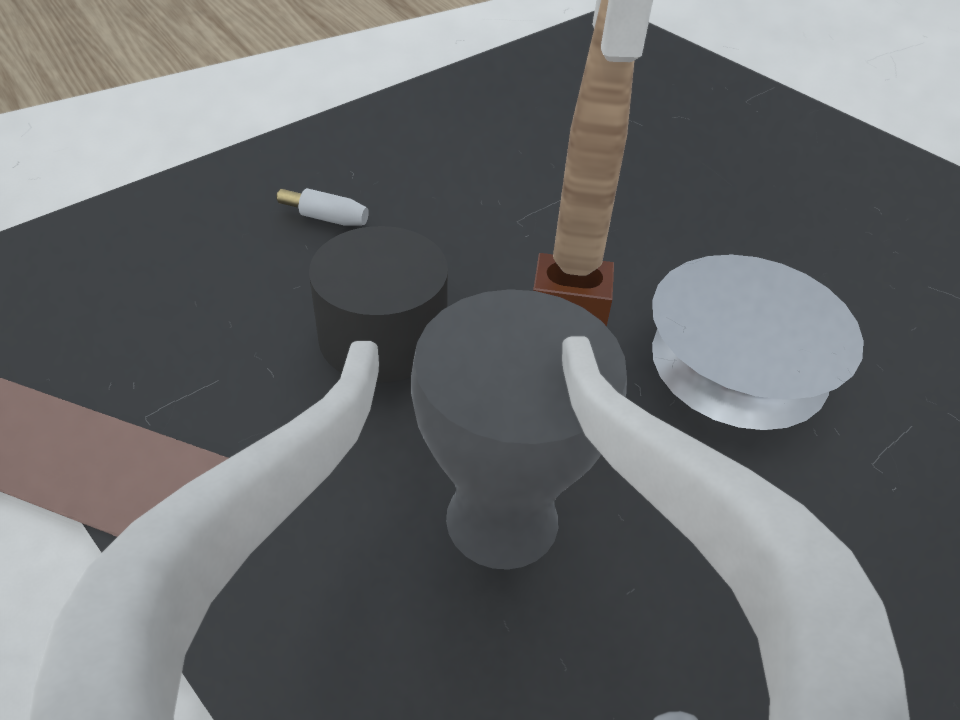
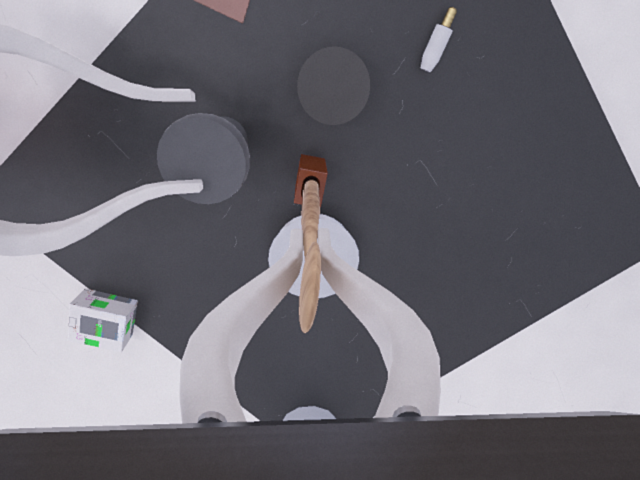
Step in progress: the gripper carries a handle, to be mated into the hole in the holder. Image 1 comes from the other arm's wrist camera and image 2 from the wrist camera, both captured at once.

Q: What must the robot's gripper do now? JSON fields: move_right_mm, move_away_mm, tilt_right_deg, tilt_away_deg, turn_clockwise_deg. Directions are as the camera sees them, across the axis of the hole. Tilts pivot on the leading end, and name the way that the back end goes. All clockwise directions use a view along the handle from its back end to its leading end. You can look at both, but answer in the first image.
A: {"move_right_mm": 0.0, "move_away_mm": -0.1, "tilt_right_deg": 0, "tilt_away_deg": 1, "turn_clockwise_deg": 0}

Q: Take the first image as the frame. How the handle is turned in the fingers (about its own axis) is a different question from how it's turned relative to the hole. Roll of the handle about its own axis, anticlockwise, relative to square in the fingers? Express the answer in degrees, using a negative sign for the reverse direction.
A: -12
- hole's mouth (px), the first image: (574,274)
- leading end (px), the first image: (575,269)
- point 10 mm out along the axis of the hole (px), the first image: (579,247)
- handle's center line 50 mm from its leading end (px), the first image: (602,112)
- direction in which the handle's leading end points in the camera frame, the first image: [-0.05, 0.68, 0.73]
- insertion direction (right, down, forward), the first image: [-0.05, 0.69, 0.72]
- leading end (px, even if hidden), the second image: (310,189)
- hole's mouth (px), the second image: (310,188)
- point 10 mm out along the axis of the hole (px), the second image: (310,193)
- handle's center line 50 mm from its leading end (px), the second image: (310,220)
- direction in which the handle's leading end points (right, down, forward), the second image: [-0.02, -0.42, 0.91]
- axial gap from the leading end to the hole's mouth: 2.0 mm
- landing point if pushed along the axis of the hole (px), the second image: (310,188)
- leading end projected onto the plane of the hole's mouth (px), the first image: (575,274)
